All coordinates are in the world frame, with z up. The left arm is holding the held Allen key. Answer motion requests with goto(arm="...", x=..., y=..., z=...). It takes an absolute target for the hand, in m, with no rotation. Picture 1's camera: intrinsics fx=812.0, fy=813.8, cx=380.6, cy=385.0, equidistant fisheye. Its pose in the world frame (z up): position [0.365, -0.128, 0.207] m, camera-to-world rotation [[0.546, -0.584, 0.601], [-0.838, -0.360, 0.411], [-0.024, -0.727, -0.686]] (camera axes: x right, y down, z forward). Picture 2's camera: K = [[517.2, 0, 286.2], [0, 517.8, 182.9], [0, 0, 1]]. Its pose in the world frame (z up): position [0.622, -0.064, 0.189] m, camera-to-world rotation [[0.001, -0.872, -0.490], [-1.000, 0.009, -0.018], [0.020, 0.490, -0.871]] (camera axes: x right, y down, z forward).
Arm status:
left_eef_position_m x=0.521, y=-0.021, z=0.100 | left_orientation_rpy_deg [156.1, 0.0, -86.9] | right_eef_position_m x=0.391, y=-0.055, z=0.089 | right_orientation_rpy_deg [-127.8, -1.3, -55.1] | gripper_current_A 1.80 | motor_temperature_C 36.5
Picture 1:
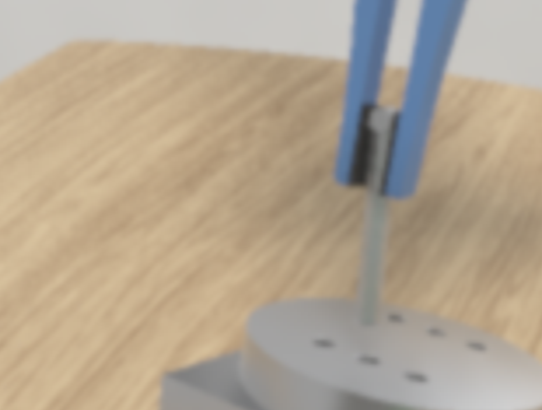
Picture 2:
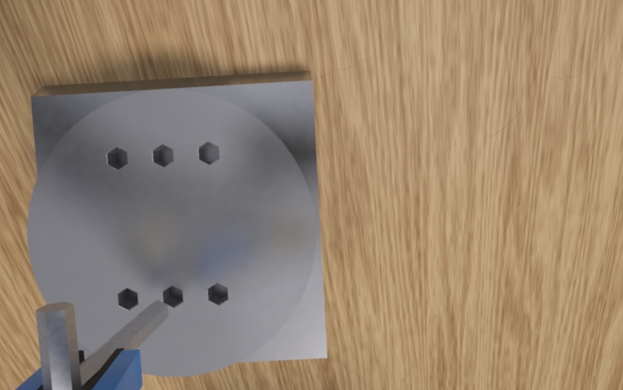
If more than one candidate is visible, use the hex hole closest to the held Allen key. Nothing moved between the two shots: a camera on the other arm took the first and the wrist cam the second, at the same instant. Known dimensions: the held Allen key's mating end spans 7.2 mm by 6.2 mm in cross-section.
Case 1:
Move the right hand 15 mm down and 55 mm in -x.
goto(arm="right", x=0.336, y=-0.055, z=0.074)
